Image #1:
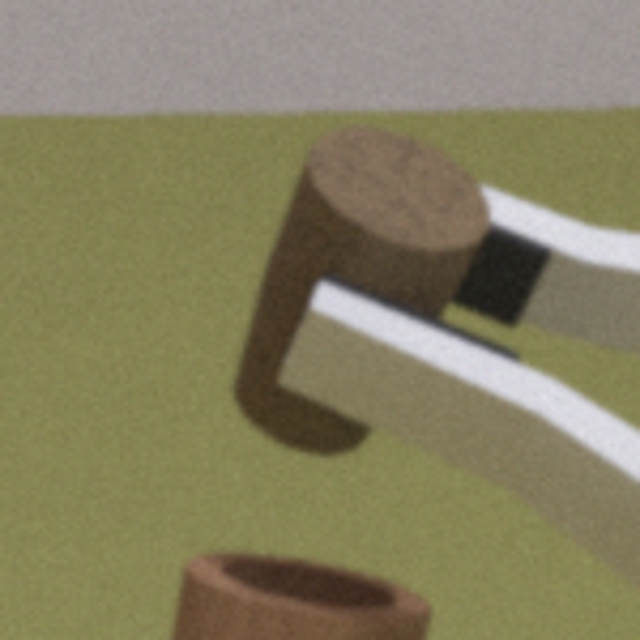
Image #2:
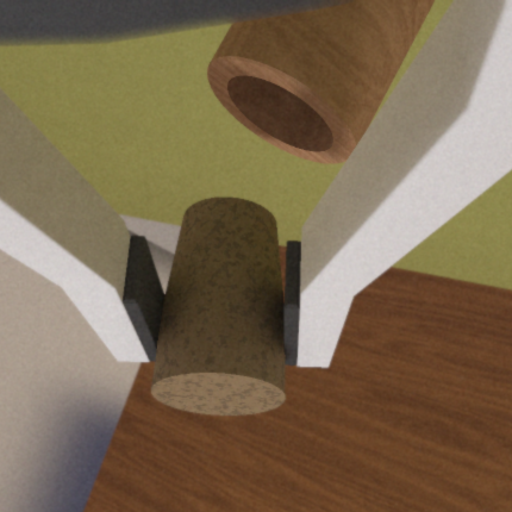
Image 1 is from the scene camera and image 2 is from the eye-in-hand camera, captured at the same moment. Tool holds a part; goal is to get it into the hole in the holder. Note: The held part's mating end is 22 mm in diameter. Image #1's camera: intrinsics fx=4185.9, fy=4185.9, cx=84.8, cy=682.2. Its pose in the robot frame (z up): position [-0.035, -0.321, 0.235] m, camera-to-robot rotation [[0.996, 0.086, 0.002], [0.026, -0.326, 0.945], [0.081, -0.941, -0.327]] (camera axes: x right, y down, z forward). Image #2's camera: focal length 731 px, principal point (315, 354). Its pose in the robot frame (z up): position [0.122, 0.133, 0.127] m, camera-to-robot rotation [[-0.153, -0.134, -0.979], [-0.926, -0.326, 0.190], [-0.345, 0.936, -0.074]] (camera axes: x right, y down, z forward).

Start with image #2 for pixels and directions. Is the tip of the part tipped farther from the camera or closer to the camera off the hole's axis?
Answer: Farther

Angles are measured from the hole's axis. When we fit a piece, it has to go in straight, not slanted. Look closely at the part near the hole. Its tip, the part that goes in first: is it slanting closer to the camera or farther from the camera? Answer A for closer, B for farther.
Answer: B

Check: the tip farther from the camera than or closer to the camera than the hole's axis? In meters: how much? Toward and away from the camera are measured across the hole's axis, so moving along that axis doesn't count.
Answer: 0.005 m farther
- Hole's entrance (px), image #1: (309, 584)
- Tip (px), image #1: (301, 407)
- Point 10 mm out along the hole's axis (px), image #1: (323, 507)
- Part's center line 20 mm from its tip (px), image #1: (356, 284)
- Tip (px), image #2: (230, 223)
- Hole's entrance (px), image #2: (280, 115)
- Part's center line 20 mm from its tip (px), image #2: (224, 317)
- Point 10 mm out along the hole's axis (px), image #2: (255, 160)
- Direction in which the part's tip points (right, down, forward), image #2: [0.01, -0.93, 0.37]
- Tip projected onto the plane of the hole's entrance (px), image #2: (282, 128)
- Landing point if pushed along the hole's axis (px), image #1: (269, 576)
